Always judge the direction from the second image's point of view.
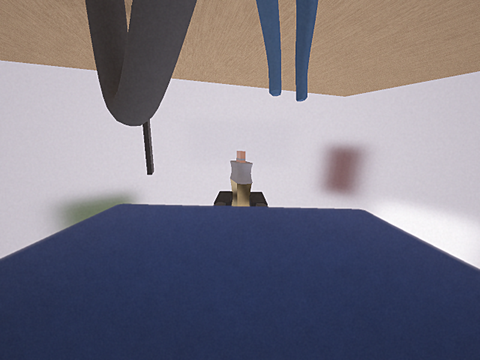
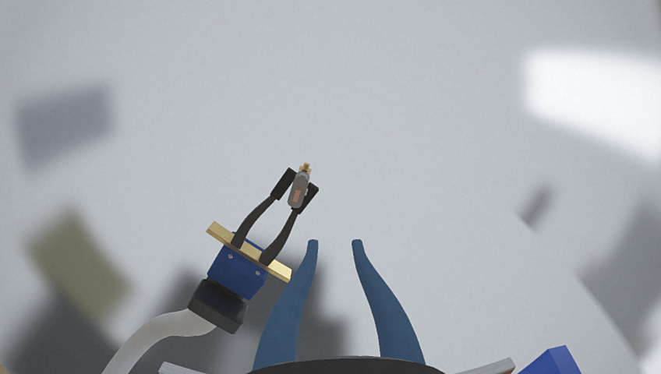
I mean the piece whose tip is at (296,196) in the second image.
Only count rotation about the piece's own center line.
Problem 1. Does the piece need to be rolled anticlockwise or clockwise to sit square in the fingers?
Clockwise
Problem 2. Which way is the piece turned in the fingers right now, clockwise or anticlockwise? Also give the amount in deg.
18° anticlockwise
